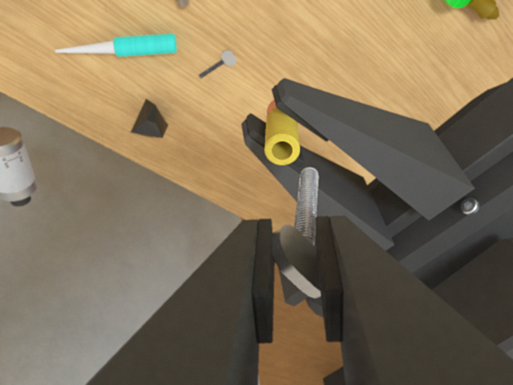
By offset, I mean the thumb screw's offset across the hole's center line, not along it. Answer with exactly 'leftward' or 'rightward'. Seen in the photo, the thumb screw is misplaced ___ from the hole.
rightward
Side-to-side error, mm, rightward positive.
5.8 mm
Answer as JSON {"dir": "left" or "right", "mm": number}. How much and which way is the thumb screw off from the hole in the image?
{"dir": "right", "mm": 5.8}
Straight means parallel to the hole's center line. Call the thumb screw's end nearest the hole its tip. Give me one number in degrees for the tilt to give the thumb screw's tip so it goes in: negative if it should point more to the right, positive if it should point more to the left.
+6°
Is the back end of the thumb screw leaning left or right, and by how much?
Left, 6°
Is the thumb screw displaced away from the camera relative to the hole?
Yes
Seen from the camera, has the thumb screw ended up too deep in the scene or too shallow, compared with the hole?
Too deep
